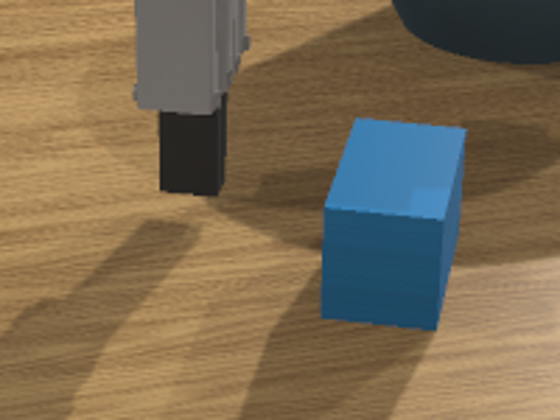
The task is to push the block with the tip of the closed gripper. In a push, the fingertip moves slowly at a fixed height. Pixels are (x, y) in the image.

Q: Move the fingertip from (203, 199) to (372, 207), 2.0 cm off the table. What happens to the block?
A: It slides along with almost no turn.
